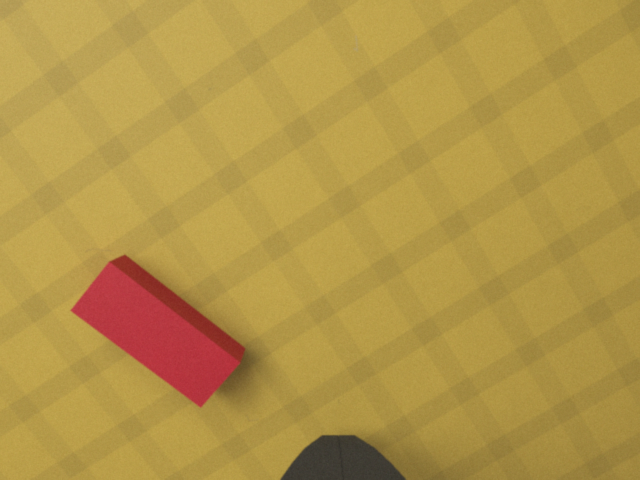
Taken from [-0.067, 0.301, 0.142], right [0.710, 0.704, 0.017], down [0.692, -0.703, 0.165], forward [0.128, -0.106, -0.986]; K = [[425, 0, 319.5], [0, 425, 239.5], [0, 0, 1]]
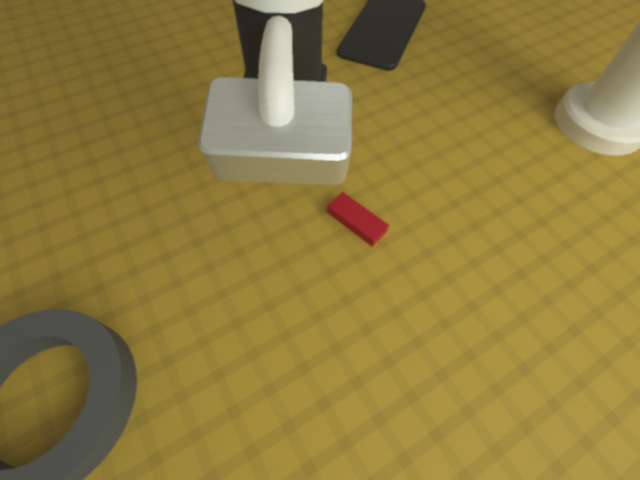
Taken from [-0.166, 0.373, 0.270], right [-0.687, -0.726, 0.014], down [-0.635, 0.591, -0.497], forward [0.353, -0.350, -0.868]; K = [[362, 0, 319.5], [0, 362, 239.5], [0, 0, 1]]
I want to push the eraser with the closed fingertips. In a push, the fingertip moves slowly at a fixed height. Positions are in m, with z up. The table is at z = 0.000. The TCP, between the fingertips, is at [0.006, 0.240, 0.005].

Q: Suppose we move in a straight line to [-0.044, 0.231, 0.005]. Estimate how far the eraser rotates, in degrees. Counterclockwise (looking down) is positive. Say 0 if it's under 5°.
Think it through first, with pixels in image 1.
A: The push goes from [338, 439] to [216, 363].
In image 1, it goes mostly left.
The center of mass is at [162, 330].
The push's line passes through the center of mass.
Pushing left, through the center of mass, slides it with almost no turn.
Answer: 0

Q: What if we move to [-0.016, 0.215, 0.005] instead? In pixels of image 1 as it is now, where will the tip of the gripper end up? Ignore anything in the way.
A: [246, 446]
